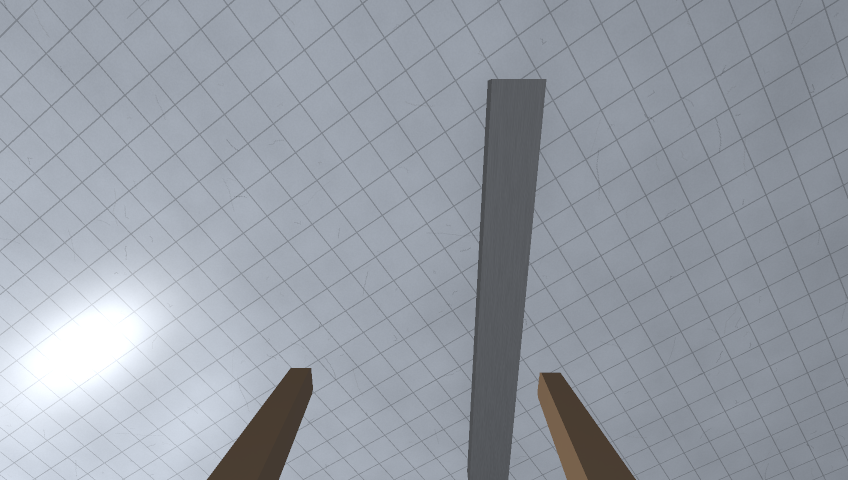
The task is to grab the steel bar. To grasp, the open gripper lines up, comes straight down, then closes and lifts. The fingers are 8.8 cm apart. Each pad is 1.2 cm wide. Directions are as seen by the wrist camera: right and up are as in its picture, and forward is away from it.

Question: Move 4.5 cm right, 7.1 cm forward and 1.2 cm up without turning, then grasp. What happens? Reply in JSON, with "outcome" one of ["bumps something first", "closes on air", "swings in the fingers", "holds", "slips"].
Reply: {"outcome": "holds"}
